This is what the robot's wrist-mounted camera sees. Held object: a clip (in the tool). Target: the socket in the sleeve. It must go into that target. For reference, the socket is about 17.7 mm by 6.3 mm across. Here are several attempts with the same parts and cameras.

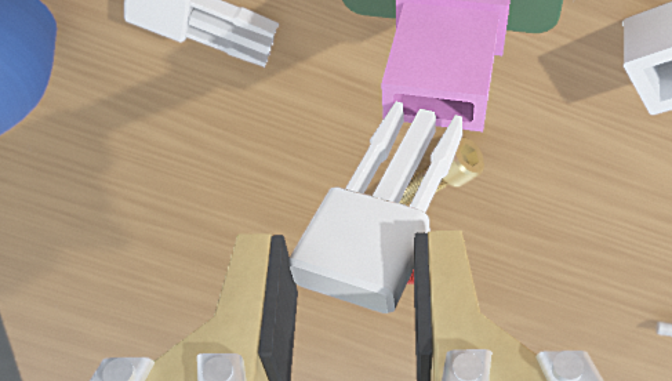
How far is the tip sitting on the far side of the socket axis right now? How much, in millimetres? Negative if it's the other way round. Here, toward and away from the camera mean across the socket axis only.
1.6

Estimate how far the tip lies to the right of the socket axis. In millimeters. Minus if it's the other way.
-0.5

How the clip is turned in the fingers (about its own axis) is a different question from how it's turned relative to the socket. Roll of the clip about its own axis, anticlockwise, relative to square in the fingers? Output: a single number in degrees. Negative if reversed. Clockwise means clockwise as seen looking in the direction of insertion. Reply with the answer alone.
3
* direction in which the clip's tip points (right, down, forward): [0.38, -0.73, 0.57]

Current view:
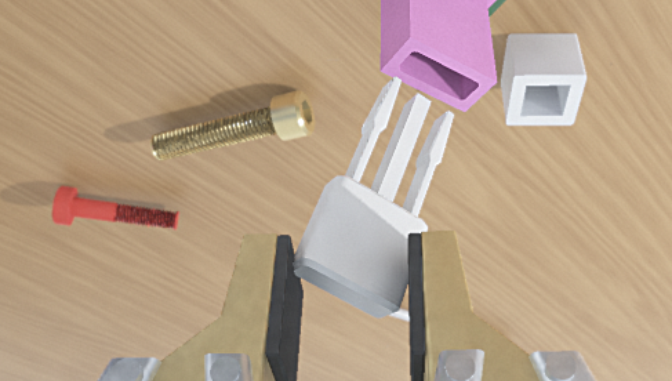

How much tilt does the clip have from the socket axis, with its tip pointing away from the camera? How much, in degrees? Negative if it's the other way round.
-4

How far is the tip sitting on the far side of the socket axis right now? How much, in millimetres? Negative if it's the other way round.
3.6

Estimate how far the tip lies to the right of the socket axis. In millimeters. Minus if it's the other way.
-4.7

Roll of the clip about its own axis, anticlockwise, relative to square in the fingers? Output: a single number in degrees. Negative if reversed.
-31
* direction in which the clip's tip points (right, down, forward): [0.31, -0.81, 0.49]

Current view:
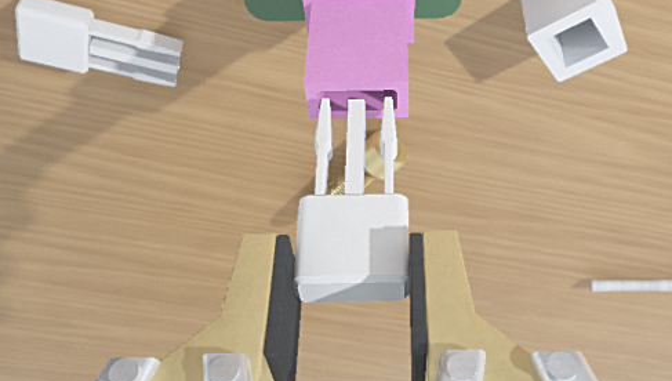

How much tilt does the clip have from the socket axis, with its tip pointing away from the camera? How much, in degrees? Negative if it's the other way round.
0

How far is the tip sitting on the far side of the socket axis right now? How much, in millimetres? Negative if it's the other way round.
0.0

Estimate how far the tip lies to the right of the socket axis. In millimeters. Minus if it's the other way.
0.0

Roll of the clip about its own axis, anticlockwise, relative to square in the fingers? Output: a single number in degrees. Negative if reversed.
0
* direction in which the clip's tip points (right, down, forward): [-0.01, -0.79, 0.61]
